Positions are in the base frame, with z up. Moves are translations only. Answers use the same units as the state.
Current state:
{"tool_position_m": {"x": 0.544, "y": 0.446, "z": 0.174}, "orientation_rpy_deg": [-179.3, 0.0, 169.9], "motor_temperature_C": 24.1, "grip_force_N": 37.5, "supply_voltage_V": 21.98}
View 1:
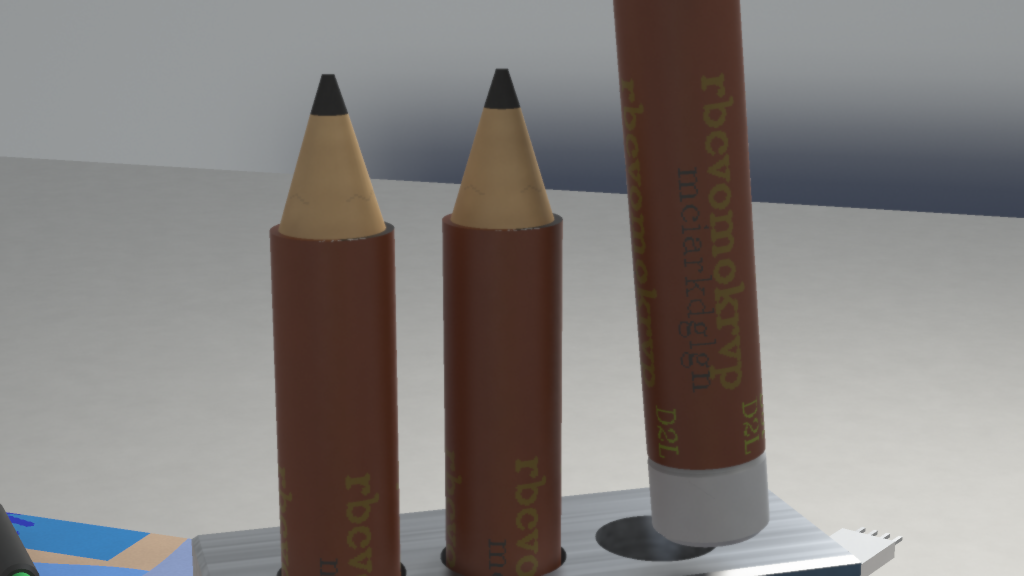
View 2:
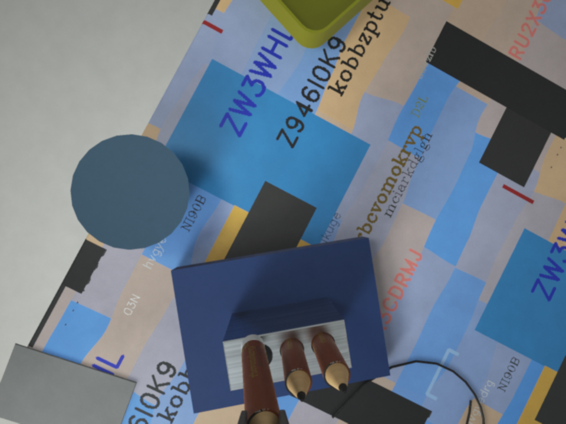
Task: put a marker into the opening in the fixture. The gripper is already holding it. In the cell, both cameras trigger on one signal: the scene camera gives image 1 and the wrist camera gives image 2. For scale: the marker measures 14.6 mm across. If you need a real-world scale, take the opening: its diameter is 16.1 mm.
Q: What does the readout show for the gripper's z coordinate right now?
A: 0.174 m
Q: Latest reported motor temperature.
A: 24.1 C
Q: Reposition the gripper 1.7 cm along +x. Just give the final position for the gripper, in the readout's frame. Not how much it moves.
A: {"x": 0.561, "y": 0.446, "z": 0.174}
